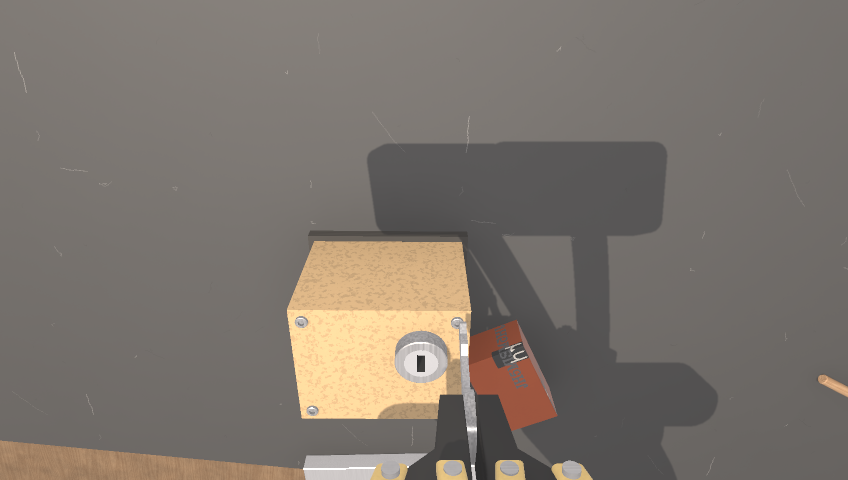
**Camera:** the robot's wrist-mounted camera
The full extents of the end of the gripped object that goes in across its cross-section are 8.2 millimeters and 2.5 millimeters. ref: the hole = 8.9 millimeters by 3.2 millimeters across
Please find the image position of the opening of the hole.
(421, 363)

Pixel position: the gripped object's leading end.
(462, 323)

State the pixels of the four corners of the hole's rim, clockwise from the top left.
(417, 355), (425, 355), (424, 371), (417, 371)

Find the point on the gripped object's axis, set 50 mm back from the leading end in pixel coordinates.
(469, 448)

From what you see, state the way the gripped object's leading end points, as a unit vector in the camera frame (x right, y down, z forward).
[0.02, -0.62, 0.79]

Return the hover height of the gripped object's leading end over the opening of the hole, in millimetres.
6.5 mm

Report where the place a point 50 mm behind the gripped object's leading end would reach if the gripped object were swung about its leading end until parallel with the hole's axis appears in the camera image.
(473, 428)

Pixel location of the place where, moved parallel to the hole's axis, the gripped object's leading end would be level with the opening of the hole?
(461, 313)

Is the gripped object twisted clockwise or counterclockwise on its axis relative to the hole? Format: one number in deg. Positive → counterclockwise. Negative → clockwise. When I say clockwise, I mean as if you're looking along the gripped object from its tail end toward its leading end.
0

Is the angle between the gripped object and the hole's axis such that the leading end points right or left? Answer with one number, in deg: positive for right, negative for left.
1

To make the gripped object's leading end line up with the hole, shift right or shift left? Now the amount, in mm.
Left, 17.0 mm

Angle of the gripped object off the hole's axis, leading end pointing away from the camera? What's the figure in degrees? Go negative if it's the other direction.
-11

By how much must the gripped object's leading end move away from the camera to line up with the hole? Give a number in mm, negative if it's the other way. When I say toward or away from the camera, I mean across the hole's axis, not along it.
24.5
